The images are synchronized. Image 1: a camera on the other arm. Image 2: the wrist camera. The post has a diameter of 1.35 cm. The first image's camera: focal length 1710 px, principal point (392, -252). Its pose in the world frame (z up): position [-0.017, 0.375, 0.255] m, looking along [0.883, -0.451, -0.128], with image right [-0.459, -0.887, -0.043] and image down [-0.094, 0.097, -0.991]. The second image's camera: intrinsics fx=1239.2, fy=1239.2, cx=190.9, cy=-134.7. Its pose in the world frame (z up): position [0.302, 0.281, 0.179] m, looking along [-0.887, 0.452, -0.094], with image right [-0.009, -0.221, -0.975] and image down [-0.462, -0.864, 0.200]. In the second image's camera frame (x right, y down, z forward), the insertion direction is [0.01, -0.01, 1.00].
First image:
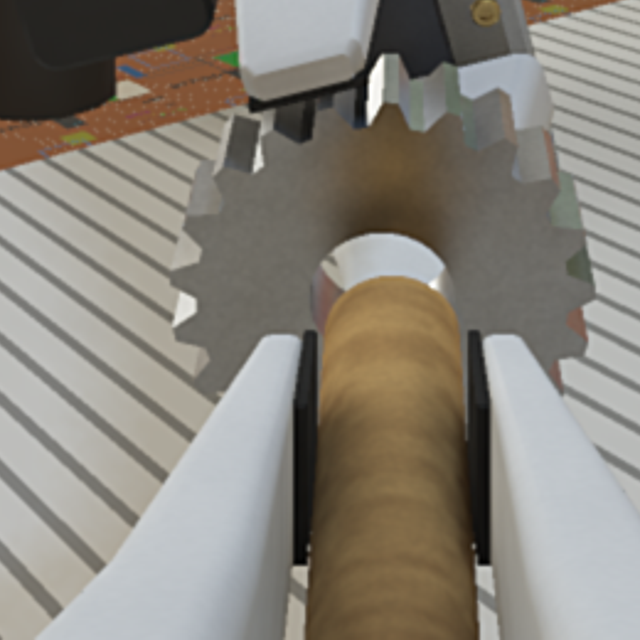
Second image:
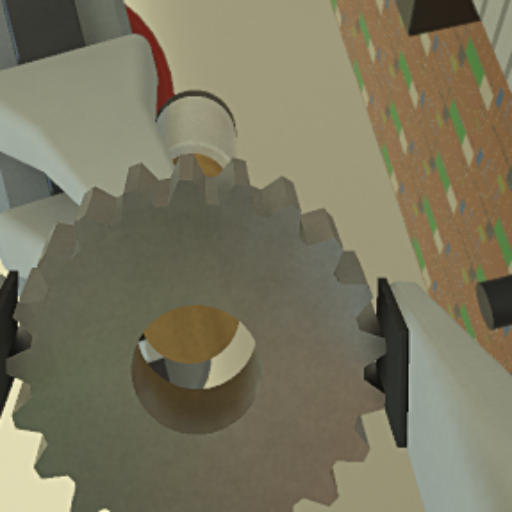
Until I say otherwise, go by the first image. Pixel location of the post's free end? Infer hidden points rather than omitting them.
(392, 336)

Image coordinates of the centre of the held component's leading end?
(382, 299)

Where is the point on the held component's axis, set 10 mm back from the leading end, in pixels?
(383, 250)

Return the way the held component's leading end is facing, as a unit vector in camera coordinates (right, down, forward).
[0.00, 0.23, -0.97]

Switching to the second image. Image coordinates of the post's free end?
(189, 313)

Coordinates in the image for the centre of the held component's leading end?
(196, 329)

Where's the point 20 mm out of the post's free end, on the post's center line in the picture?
(187, 377)

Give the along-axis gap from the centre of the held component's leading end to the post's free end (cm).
0.9 cm

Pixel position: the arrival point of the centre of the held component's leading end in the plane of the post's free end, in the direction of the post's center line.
(197, 303)

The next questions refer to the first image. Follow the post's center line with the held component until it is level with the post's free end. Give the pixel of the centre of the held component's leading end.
(381, 348)

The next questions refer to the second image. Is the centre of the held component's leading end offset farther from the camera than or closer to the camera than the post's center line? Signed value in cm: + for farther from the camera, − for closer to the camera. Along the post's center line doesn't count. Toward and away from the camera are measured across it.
-0.1

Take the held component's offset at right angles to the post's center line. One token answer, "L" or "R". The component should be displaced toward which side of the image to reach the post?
L

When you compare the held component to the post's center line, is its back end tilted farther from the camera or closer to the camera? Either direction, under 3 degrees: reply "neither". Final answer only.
neither
